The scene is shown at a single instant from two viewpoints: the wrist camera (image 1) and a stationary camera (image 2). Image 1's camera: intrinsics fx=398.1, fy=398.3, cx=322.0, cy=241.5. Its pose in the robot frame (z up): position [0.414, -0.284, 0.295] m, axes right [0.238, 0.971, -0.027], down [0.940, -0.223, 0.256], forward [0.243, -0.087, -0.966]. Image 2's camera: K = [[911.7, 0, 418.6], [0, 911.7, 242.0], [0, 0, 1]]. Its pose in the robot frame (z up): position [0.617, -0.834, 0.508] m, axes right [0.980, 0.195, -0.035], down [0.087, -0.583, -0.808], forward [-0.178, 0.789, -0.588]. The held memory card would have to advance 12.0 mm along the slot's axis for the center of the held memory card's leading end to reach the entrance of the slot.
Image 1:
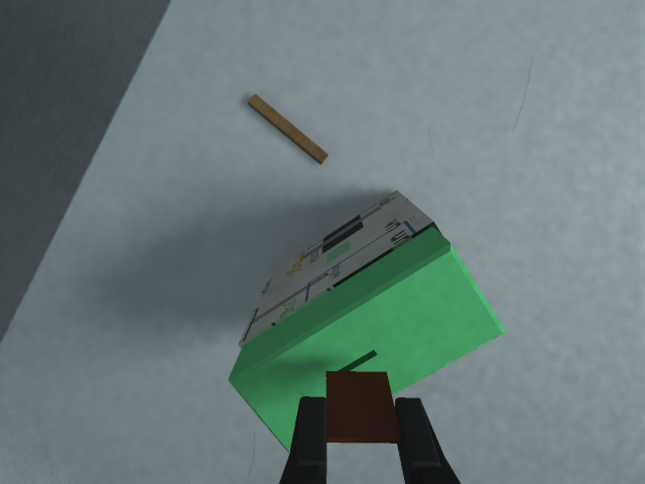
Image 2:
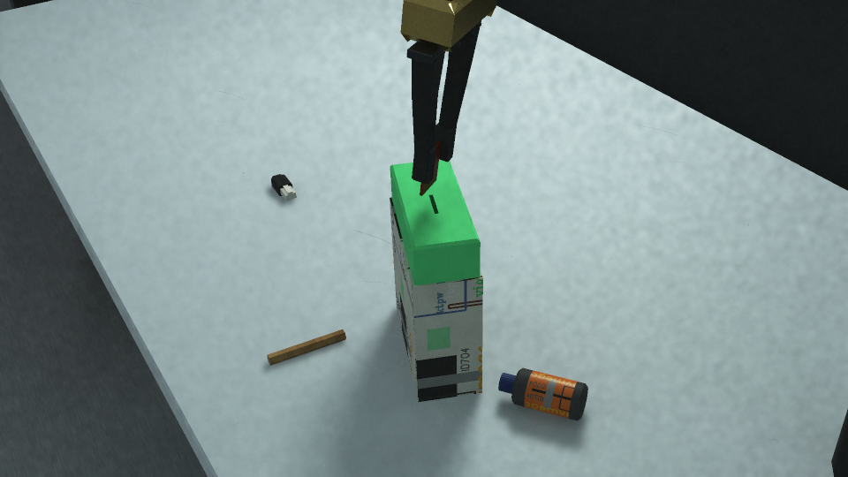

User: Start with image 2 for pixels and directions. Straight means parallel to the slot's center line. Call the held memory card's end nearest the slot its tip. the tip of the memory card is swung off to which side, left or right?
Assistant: left
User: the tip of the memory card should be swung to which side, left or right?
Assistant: right
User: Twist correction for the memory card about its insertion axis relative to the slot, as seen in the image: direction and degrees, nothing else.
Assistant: counterclockwise 35°
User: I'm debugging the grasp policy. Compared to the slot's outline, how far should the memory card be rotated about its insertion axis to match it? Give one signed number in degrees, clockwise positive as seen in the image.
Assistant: -35°
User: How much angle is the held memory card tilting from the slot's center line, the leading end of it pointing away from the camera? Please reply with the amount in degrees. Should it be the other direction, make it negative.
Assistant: +2
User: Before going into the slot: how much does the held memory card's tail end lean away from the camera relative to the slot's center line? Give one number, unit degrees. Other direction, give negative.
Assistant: -2
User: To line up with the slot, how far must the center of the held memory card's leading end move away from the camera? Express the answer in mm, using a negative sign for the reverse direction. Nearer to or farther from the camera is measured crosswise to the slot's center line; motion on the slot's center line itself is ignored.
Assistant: -3.2
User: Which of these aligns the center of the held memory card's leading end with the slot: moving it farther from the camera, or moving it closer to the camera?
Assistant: Closer
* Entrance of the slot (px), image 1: [351, 366]
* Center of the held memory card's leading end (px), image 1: [356, 373]
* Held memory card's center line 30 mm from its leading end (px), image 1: [363, 436]
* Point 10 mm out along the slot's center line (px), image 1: [352, 380]
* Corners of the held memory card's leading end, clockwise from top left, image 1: [325, 370], [386, 371], [386, 375], [325, 374]
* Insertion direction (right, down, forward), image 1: [0.03, -0.26, 0.97]
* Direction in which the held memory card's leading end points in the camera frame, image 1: [0.00, -0.38, 0.93]
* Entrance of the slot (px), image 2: [433, 204]
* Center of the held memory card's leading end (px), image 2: [428, 187]
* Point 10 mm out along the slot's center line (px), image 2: [433, 192]
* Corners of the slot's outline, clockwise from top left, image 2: [428, 195], [432, 194], [438, 213], [434, 213]
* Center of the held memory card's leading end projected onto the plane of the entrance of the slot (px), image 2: [428, 201]
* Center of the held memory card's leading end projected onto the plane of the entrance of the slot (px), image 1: [354, 356]
